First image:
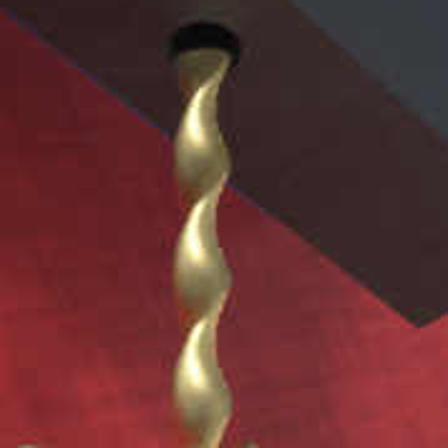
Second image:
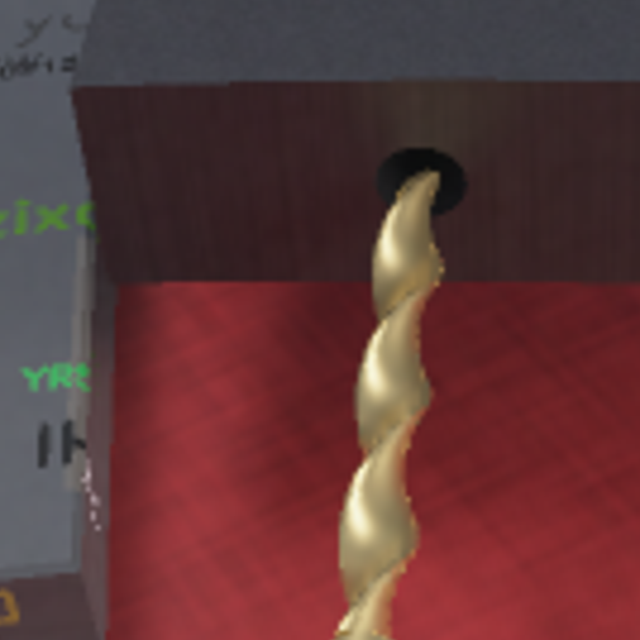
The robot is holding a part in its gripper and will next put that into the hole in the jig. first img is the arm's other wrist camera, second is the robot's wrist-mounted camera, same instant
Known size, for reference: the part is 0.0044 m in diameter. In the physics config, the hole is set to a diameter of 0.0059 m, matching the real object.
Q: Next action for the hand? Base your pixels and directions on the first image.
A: It's lined up and straight, so push it straight in.
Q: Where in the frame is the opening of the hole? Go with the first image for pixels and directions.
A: [204, 50]
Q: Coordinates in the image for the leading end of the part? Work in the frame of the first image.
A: [202, 58]
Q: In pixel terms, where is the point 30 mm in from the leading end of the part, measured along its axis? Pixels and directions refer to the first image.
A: [201, 373]
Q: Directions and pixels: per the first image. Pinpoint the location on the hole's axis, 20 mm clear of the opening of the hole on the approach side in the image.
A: [203, 252]
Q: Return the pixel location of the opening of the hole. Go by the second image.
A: [421, 182]
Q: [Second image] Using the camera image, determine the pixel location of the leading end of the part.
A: [416, 193]
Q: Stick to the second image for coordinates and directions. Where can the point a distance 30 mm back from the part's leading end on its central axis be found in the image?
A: [377, 545]
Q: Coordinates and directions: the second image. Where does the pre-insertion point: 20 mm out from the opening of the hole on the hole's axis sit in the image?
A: [397, 402]
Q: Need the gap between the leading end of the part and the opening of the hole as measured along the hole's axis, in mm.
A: 1.1 mm
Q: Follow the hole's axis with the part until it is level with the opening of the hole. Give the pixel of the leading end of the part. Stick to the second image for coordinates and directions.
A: [417, 182]
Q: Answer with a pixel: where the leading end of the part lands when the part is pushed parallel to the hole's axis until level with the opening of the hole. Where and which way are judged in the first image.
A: [202, 48]
